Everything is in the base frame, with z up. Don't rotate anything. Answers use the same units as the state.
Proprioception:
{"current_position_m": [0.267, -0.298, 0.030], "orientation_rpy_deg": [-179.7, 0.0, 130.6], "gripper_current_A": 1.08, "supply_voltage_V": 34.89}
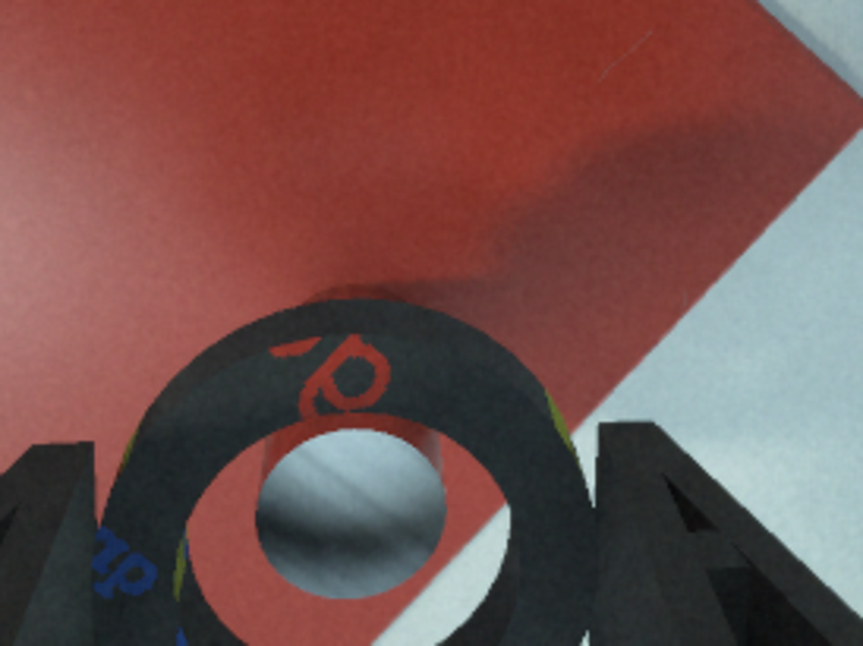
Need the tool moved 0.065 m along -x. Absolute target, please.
[0.202, -0.298, 0.030]
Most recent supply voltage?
34.89 V
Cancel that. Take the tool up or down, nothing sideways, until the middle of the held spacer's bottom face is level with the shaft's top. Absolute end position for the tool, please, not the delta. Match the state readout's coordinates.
[0.267, -0.298, 0.025]
